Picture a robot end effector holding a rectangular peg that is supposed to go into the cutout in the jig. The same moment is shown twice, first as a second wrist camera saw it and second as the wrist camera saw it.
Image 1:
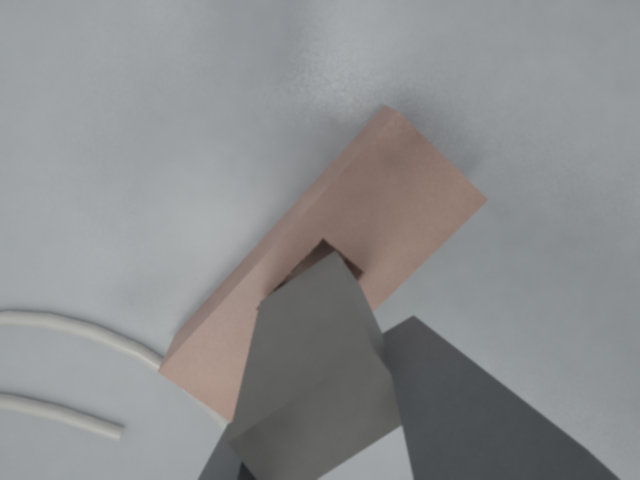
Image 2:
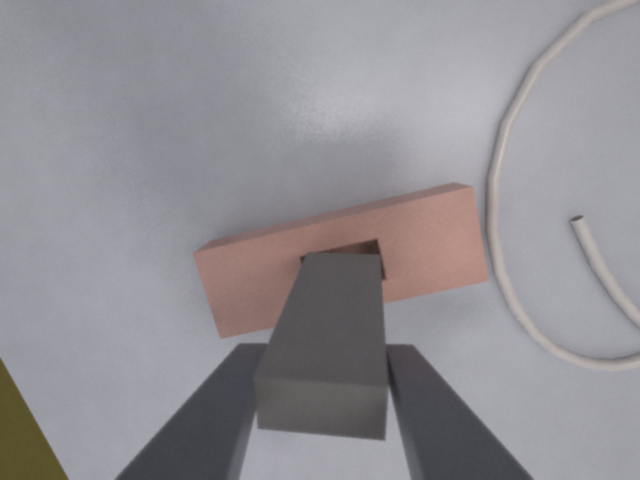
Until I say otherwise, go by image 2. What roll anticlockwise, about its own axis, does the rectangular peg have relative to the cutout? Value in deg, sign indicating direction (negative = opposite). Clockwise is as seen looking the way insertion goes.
-14

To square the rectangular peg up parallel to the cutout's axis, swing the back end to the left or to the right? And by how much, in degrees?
6° right

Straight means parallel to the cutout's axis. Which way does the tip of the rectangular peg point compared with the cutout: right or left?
Right

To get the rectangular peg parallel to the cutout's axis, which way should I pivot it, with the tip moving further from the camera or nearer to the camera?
Further

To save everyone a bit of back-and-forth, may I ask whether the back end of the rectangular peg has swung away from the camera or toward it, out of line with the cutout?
Away
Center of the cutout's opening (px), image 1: x=310, y=291
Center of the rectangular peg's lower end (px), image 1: x=310, y=294
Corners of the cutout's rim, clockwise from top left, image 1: x=323, y=239, x=363, y=273, x=297, y=339, x=257, y=308
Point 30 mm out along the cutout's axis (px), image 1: x=312, y=339
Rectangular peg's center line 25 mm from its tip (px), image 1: x=313, y=320
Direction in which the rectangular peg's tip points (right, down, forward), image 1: [-0.04, -0.18, 0.98]
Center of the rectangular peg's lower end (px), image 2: x=343, y=270
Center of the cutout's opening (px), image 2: x=343, y=268
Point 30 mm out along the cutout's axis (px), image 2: x=345, y=293
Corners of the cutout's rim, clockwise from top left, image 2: x=300, y=257, x=377, y=239, x=385, y=279, x=311, y=295
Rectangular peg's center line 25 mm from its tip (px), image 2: x=338, y=298
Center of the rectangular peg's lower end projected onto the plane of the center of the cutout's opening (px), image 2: x=342, y=268
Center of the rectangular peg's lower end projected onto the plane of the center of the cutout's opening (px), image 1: x=310, y=290

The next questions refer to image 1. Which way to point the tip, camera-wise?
Toward the camera.

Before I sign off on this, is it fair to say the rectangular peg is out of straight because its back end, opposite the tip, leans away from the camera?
No
